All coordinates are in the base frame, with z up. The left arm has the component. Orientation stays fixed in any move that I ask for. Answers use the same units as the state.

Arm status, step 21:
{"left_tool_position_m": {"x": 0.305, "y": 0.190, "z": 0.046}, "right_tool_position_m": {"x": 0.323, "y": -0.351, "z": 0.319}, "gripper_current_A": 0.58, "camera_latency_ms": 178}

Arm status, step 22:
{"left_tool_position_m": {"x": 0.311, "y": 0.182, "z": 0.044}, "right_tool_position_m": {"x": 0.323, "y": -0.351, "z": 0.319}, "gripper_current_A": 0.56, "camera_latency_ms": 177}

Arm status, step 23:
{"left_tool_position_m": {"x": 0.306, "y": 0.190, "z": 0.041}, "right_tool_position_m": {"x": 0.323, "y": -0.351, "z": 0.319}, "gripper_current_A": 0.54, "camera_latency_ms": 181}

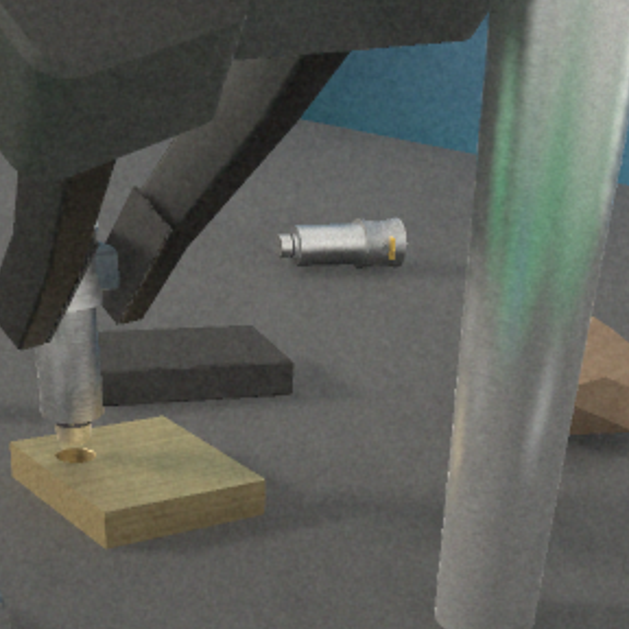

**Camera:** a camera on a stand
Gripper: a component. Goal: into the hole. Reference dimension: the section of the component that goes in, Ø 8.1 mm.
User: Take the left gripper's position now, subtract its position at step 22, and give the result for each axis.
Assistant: {"x": -0.005, "y": 0.008, "z": -0.003}
